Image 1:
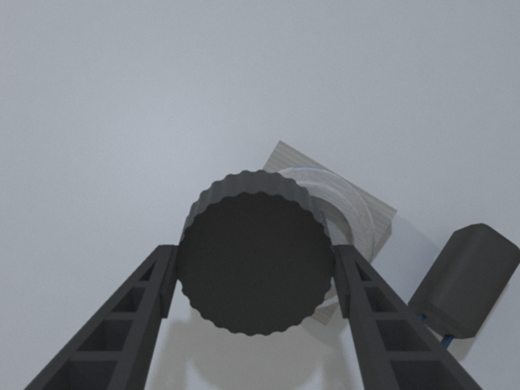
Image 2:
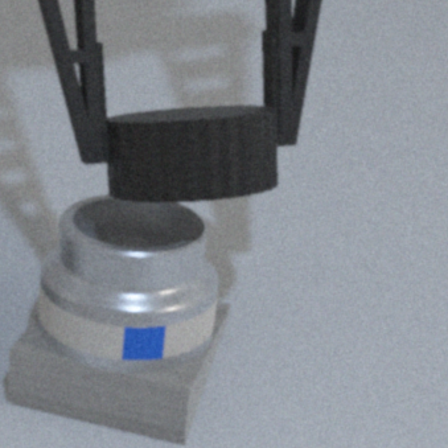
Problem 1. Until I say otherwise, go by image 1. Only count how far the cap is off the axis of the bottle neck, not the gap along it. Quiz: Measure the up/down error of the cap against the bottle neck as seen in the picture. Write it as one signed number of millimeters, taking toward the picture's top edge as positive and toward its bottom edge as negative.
+3.7 mm

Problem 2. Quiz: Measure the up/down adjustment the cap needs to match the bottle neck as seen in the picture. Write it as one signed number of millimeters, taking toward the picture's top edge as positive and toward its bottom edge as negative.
-3.7 mm

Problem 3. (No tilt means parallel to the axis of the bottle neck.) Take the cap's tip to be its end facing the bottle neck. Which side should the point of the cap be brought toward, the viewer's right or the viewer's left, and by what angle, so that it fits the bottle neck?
The viewer's right, 3°

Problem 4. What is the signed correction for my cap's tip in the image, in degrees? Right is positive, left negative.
3°

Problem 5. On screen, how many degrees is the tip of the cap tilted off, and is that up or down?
16°, up

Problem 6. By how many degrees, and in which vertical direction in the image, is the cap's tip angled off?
16° up

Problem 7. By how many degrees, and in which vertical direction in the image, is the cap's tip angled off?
16° up

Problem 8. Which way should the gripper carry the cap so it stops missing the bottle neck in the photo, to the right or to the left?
It should carry it to the right.
